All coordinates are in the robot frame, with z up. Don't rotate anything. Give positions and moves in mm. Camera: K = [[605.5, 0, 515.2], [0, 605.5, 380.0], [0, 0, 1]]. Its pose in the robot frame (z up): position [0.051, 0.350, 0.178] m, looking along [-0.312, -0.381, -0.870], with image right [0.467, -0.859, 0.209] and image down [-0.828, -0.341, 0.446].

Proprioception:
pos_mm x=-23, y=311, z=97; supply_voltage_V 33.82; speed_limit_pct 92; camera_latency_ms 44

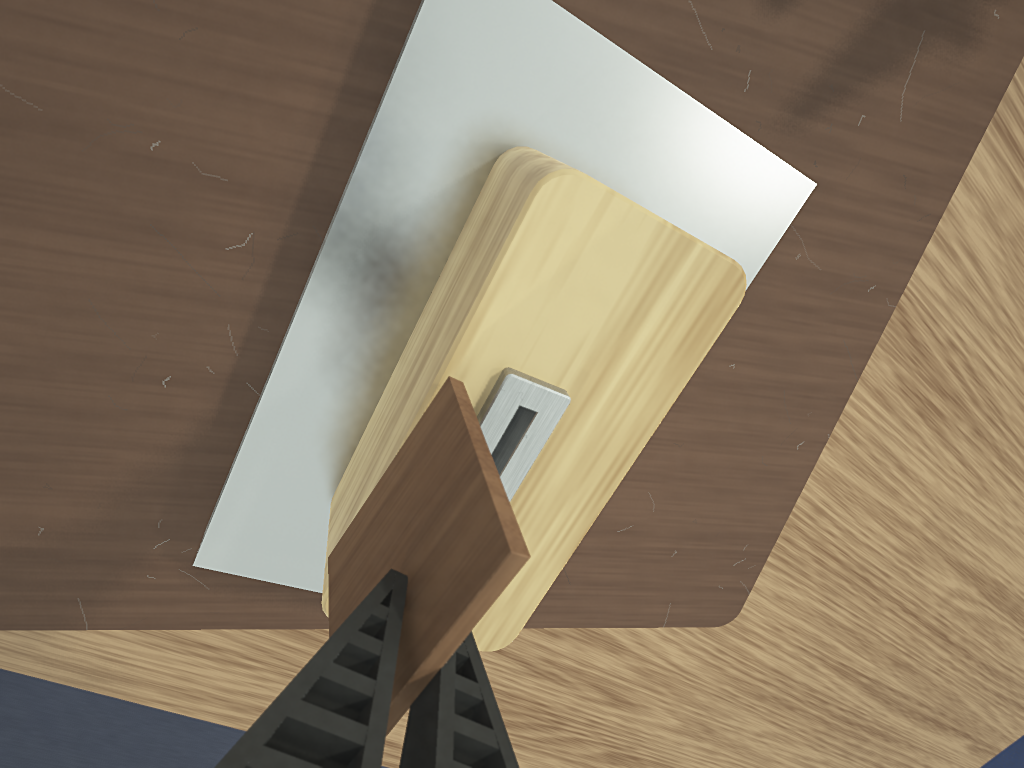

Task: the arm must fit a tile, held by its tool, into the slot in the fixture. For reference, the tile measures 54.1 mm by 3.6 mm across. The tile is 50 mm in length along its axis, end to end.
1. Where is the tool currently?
x=-23, y=311, z=97

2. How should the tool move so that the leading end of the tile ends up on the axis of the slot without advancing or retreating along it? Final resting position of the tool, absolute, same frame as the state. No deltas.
x=-25, y=289, z=97
